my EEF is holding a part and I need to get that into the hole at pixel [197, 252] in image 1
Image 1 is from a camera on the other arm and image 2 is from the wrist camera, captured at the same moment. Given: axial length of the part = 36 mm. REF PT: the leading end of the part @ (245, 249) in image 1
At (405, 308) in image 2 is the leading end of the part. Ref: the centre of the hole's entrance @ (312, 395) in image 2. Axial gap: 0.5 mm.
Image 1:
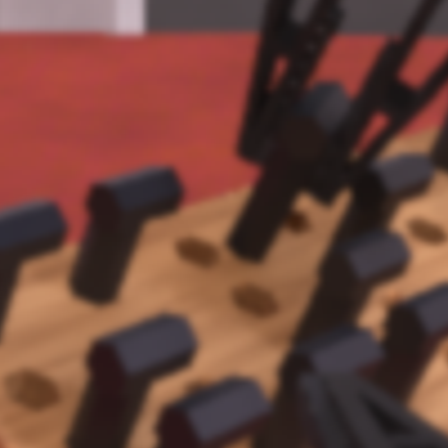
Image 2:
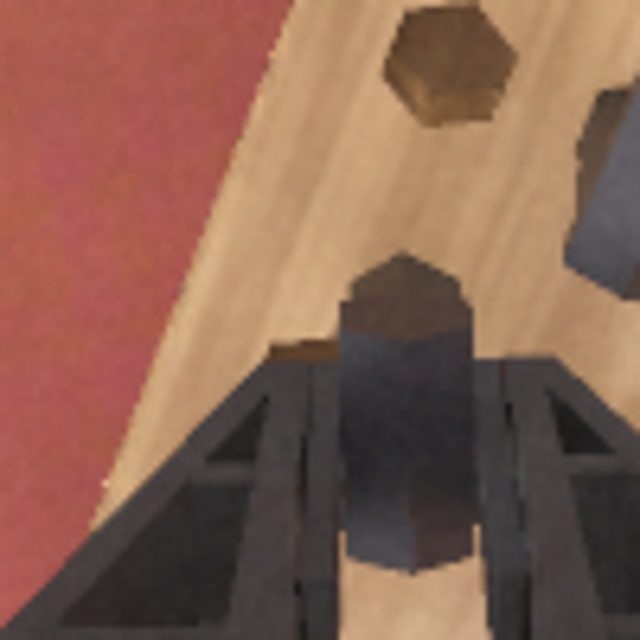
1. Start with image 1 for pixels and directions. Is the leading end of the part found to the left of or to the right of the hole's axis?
right
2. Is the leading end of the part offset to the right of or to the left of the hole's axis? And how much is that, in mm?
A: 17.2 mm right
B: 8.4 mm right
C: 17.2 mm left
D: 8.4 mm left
B
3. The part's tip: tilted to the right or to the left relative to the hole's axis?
left
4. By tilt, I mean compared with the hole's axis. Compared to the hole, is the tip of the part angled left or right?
Left.
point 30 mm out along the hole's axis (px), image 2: (262, 547)
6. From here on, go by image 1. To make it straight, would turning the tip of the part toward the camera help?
Yes
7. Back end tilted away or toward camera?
toward
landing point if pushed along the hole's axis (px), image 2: (405, 306)
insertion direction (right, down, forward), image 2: [0.08, -0.28, 0.96]
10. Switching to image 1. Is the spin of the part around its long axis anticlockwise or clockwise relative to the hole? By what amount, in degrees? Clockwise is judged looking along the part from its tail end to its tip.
23.1° anticlockwise
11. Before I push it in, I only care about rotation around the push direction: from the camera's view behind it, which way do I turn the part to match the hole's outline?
Clockwise
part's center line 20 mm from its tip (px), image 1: (286, 172)
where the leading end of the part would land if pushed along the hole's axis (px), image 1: (244, 252)
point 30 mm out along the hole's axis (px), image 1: (248, 122)
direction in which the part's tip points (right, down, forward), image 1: [-0.32, 0.70, 0.64]
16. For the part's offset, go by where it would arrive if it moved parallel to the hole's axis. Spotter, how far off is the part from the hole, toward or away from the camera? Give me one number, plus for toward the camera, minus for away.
-6.2 mm
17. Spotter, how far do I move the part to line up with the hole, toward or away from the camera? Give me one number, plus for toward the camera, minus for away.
+6.2 mm
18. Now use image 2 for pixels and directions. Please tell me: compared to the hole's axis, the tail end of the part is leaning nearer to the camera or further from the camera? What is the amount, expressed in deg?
0.8° further
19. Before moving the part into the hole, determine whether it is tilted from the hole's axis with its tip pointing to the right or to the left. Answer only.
left
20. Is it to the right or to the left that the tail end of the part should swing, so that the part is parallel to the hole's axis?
left
